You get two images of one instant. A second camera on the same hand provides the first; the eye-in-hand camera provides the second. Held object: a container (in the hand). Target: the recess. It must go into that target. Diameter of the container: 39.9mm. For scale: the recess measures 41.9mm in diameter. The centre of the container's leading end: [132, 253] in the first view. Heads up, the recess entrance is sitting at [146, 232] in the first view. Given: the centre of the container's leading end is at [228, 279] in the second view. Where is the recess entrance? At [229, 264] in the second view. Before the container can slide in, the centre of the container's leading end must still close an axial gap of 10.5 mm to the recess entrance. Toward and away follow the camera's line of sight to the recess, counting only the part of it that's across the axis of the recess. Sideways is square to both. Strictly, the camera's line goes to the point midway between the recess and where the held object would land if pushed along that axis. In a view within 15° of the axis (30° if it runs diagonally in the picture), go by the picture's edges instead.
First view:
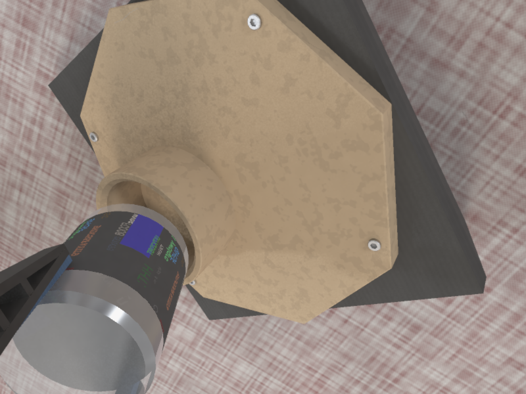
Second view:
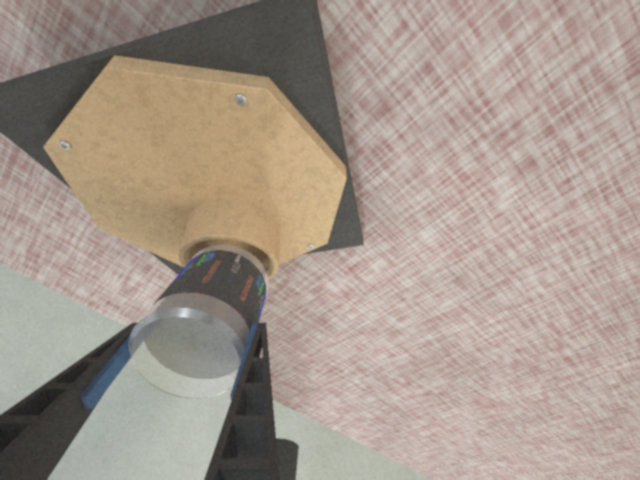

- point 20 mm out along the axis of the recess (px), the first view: [105, 265]
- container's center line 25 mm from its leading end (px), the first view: [109, 295]
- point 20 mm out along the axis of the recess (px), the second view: [223, 300]
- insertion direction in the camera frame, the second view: [-0.02, -0.81, 0.59]
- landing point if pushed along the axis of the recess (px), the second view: [231, 261]
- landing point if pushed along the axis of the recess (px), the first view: [152, 236]

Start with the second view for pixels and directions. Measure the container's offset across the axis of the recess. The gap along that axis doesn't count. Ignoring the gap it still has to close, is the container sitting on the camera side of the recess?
Yes

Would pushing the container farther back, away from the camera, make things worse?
No

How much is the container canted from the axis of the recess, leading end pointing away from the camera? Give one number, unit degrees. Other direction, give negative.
29

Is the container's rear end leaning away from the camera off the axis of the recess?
no

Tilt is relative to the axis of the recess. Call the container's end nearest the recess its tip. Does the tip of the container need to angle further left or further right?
Further left

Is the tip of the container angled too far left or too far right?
Too far right

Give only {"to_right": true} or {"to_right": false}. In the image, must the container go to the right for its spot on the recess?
{"to_right": false}

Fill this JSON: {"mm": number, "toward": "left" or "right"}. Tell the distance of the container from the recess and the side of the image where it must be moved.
{"mm": 0.7, "toward": "left"}

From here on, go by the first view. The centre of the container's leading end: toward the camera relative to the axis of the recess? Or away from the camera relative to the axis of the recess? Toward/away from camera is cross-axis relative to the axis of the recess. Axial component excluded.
toward
